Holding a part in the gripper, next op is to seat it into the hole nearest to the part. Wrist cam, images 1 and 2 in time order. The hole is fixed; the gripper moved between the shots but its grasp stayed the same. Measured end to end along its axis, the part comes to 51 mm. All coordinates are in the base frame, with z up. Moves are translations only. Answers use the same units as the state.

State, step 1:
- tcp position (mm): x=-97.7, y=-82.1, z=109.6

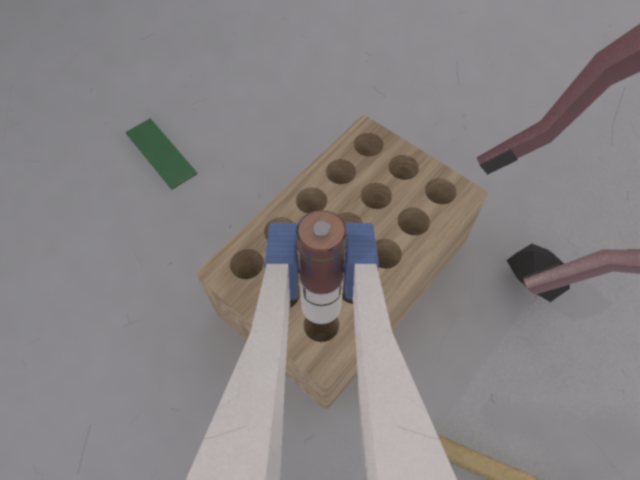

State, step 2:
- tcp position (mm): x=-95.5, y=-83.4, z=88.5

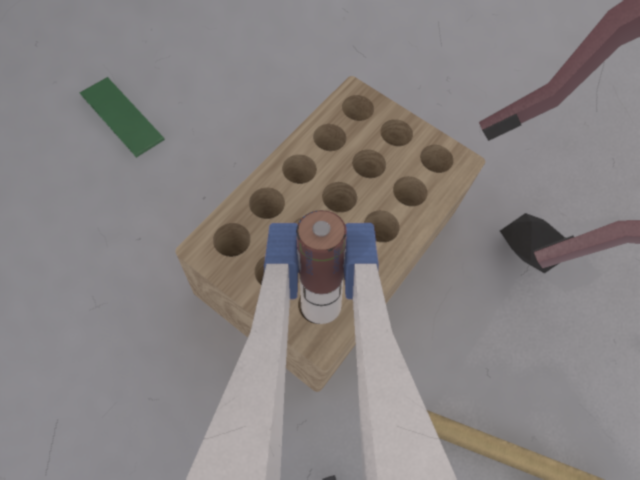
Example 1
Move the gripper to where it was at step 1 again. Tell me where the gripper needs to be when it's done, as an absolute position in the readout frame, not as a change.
x=-97.7, y=-82.1, z=109.6
